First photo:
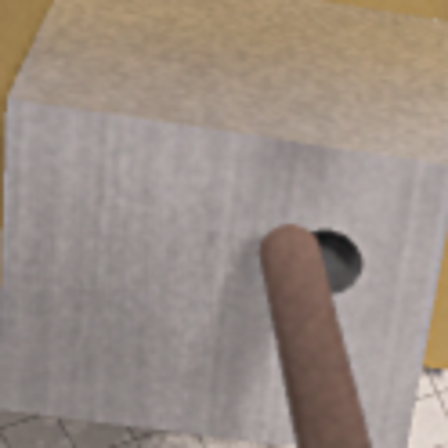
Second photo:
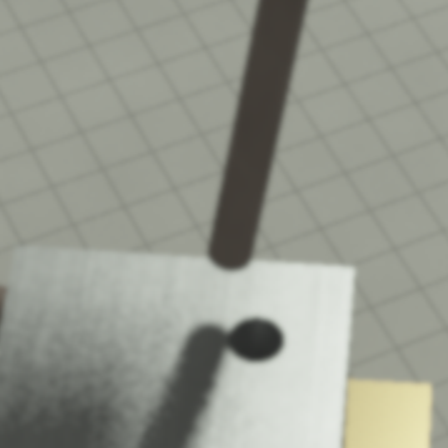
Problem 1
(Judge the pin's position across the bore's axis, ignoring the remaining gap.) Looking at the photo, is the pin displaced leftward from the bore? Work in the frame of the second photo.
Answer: Yes
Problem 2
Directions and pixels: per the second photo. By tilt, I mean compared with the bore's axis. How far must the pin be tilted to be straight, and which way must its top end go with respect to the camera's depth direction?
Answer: 3.8 degrees, top end toward the camera
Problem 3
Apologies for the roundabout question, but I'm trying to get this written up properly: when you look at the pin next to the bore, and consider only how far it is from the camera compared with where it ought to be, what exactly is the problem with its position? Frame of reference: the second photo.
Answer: It's too far from the camera
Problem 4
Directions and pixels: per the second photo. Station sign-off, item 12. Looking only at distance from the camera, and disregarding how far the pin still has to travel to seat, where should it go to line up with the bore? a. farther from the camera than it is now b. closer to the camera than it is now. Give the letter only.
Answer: b
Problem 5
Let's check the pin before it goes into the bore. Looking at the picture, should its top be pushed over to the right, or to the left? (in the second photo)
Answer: Left
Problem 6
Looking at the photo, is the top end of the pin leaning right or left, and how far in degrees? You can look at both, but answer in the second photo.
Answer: Right, 8.2°
